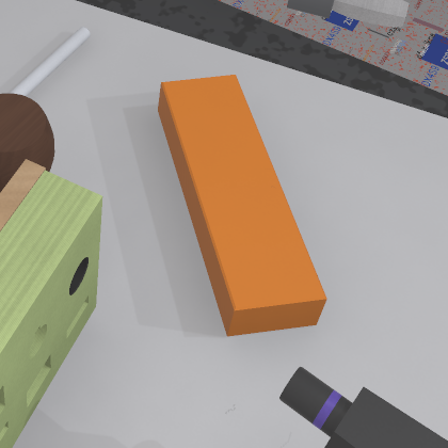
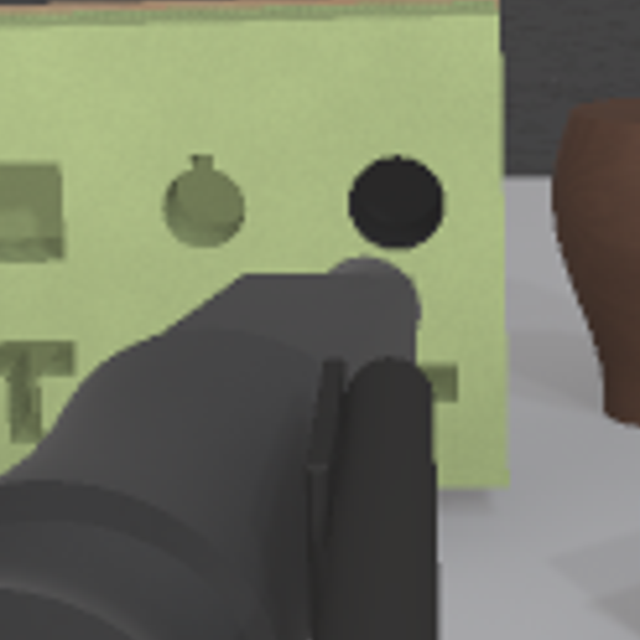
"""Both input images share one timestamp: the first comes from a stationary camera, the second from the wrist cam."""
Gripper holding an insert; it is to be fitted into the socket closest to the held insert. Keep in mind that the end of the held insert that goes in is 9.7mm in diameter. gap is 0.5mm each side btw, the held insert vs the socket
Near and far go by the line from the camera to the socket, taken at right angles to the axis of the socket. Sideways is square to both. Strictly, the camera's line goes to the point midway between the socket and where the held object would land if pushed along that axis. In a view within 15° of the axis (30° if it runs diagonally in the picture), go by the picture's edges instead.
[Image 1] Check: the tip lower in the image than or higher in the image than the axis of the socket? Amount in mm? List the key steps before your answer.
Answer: Tip at (289, 382), socket at (79, 276)
Gap along the axis ≈ 59.6 mm
Pushed straight in, it lands at (76, 276)
Its miss has a component of 2.0 px toward the bottom of the picture
Scale that way ≈ 3.74 px/mm
Offset = 2.0 / 3.74 = 0.5 mm
So: Lower, 0.5 mm
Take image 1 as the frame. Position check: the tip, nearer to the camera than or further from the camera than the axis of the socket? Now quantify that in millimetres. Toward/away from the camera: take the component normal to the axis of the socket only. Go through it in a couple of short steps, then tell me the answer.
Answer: Tip at (289, 382), socket at (79, 276)
Gap along the axis ≈ 59.6 mm
Pushed straight in, it lands at (76, 276)
Its miss has a component of 2.3 px nearer to the camera
Scale that way ≈ 0.88 px/mm
Offset = 2.3 / 0.88 = 2.6 mm
So: Nearer, 2.6 mm
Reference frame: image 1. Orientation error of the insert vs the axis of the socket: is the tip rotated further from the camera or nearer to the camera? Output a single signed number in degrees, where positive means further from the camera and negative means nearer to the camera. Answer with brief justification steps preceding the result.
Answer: If it were straight, the insert would be seen about 90° from end-on
It's seen about 86° from end-on
Its back end leans 90 - 86 = 4° nearer to the camera, so its tip points further from the camera
So: 4
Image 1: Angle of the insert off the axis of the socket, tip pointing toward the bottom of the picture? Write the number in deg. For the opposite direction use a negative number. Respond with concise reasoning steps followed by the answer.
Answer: Tip at (289, 382)
20 mm back along its center line: (364, 436)
If it were straight, that would be at (371, 422)
The difference has a component of 15.7 px toward the bottom of the picture
At about 4.34 px/mm, that's 15.7 / 4.34 = 3.6 mm
Its back end leans asin(3.6 / 20) = 10° that way, so its tip points toward the top of the picture
So: -10
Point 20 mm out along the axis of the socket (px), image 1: (145, 308)
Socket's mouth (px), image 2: (396, 203)
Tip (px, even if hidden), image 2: (369, 307)
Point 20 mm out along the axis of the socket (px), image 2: (394, 238)
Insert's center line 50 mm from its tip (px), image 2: (210, 498)
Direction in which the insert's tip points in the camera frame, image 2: [0.21, -0.22, 0.95]
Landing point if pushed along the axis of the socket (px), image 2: (381, 187)
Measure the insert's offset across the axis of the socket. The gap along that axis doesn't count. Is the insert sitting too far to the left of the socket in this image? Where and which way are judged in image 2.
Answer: Yes
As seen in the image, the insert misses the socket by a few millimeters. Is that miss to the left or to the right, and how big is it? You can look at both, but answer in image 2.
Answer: To the left, 1.8 mm
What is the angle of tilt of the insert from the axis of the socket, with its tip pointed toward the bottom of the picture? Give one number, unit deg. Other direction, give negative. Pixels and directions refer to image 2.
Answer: -2
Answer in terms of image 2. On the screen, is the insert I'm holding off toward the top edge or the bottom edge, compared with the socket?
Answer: top
